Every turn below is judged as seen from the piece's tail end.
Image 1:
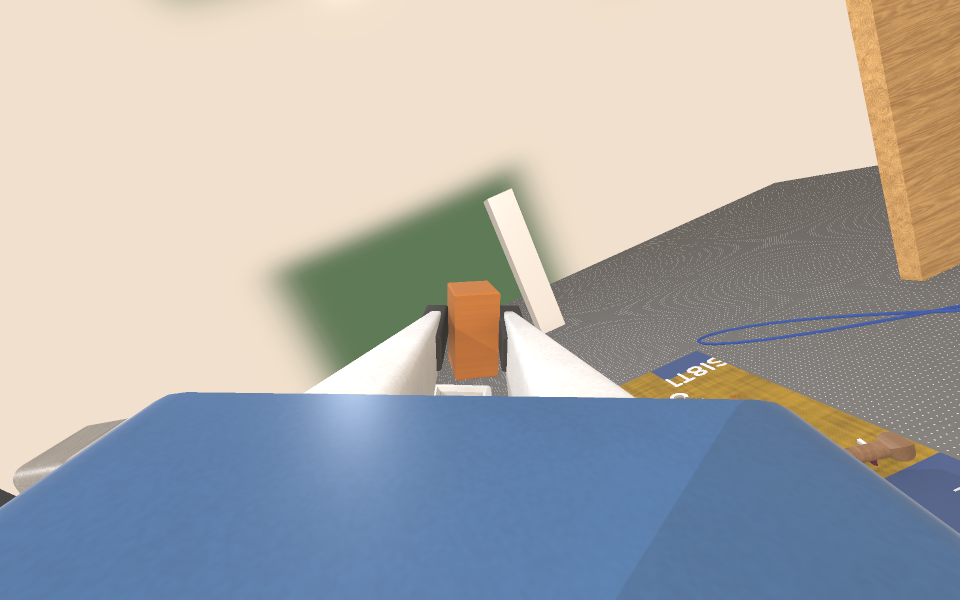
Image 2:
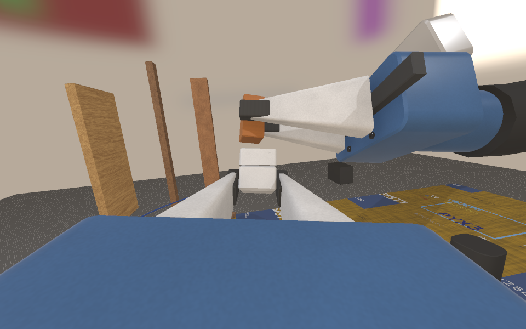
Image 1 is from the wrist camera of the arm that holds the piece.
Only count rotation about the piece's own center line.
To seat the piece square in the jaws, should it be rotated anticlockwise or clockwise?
clockwise
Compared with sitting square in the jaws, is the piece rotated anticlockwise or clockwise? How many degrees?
anticlockwise, 13 degrees
